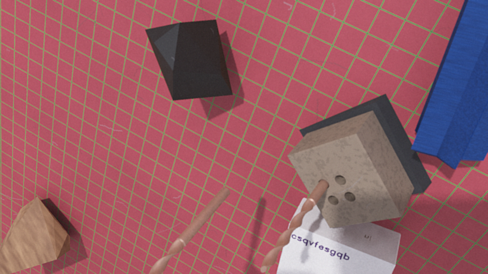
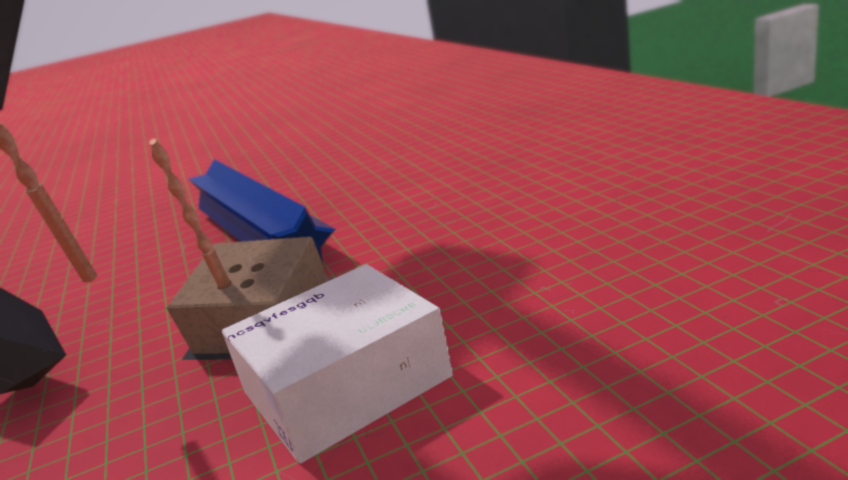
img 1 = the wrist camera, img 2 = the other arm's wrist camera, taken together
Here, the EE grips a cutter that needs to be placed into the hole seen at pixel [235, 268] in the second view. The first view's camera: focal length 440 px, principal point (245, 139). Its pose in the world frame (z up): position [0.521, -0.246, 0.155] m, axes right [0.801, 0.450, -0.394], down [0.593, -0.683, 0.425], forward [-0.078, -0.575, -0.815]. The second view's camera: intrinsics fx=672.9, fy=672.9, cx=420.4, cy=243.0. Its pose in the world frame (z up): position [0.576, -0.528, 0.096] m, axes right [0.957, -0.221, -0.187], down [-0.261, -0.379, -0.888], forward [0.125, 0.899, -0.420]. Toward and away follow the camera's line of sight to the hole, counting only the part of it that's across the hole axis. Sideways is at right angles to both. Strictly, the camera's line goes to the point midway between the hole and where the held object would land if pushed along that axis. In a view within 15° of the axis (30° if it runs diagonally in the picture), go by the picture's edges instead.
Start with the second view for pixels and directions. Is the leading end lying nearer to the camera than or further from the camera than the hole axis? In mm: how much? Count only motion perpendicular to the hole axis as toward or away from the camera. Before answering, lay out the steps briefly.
The second view: leading end at (90, 278), hole at (235, 268)
The first view: leading end at (226, 190), hole at (340, 180)
Let g be the gap along the axis, d the offset away from the second view's camera, and s the offset to the right in the second view
s ≈ -34.7 mm
In the second view it looks 13.1 mm out along the axis: 0.86 g + 0.5 d + 0.05 s = 13.1
In the first view it looks 26.5 mm out along the axis: 0.65 g - 0.75 d - 0.13 s = 26.5
Solving: g = 22.8 mm, d = -9.6 mm
Answer: Nearer, 9.6 mm
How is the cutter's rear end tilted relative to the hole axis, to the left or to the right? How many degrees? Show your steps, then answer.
Leading end at (90, 278)
30 mm back along its center line: (29, 181)
If it were straight, that would be at (26, 179)
The difference has a component of 2.7 px to the right
At about 4.76 px/mm, that's 2.7 / 4.76 = 0.6 mm
Its rear end leans asin(0.6 / 30) = 1° that way, so its leading end points to the left
Answer: Right, 1°
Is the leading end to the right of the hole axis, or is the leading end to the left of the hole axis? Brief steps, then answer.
Leading end at (90, 278), hole at (235, 268)
Gap along the axis ≈ 22.7 mm
Pushed straight in, it lands at (131, 342)
Its miss has a component of 126.6 px to the left
Scale that way ≈ 3.65 px/mm
Offset = 126.6 / 3.65 = 34.7 mm
Answer: Left
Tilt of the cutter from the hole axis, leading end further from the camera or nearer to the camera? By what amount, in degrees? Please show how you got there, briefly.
If it were straight, the cutter would be seen about 64° from end-on
It's seen about 60° from end-on
Its rear end leans 64 - 60 = 4° nearer to the camera, so its leading end points further from the camera
Answer: Further, 4°
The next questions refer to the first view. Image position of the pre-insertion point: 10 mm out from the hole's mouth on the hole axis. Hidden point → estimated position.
(330, 195)
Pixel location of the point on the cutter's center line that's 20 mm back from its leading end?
(195, 226)
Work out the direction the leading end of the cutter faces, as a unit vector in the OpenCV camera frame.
[0.51, -0.54, 0.67]
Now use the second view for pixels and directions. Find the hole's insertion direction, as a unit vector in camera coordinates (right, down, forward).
[0.22, 0.80, 0.55]
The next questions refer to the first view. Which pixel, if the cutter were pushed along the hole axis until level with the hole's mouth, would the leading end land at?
(256, 159)
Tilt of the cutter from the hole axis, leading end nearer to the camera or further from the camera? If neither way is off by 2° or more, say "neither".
Nearer
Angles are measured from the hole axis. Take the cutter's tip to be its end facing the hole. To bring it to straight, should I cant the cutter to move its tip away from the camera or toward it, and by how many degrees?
Tip away from the camera, 4°
